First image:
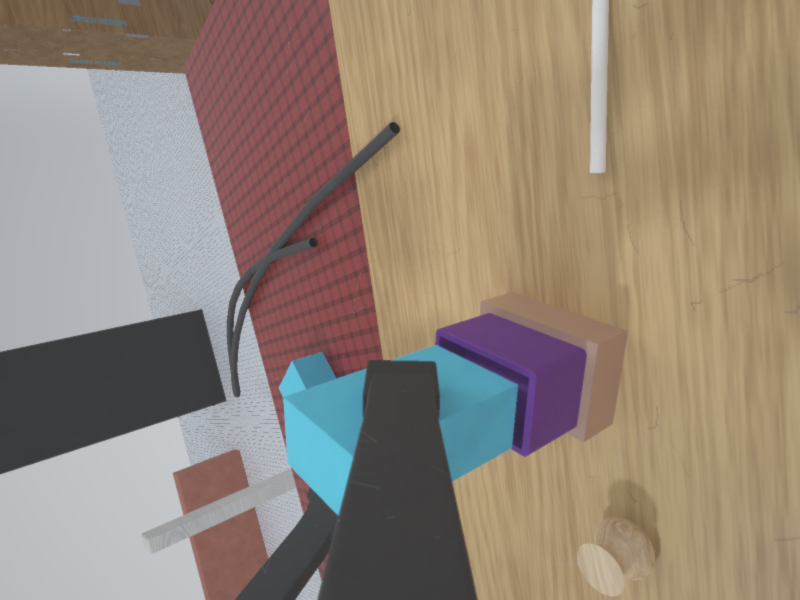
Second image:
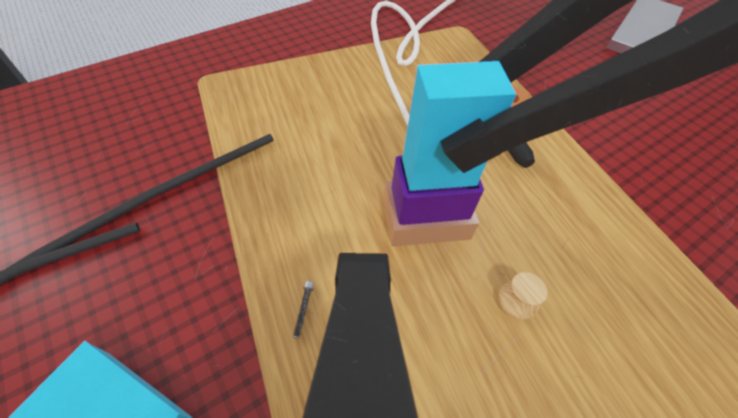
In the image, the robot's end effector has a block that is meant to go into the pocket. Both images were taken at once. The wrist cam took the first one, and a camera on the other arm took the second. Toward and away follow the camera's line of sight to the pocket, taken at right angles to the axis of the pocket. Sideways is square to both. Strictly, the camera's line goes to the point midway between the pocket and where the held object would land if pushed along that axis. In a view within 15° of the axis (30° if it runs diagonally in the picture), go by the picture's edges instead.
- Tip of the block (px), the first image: x=472, y=393
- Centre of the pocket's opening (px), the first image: x=478, y=389
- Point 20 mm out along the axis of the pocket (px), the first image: x=435, y=408
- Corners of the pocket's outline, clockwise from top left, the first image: x=439, y=335, x=529, y=377, x=521, y=449, x=436, y=399
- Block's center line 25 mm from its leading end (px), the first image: x=416, y=418
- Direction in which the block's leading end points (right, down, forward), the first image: [0.78, -0.19, 0.60]
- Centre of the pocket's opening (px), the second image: x=438, y=172
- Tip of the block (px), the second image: x=438, y=172
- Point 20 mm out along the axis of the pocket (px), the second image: x=446, y=147
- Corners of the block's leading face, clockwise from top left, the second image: x=402, y=158, x=465, y=154, x=476, y=185, x=409, y=190
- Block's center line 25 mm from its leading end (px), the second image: x=448, y=139
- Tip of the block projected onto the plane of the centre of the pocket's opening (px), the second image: x=438, y=174
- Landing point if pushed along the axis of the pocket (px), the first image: x=476, y=391
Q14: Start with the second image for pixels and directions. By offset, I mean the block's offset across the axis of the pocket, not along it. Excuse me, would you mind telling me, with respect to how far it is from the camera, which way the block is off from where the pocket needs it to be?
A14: Too near the camera
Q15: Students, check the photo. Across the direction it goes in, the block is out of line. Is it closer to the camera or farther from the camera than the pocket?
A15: Closer
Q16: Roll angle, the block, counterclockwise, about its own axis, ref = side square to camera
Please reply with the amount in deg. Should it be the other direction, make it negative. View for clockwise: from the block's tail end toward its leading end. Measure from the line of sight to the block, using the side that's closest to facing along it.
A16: +25
